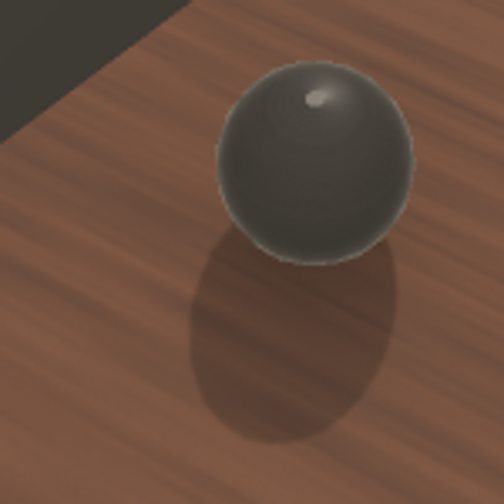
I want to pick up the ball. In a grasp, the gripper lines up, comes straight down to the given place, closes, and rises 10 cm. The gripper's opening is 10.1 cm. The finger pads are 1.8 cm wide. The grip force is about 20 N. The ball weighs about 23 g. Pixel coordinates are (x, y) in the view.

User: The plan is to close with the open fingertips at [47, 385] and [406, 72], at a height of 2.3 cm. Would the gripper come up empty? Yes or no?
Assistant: No
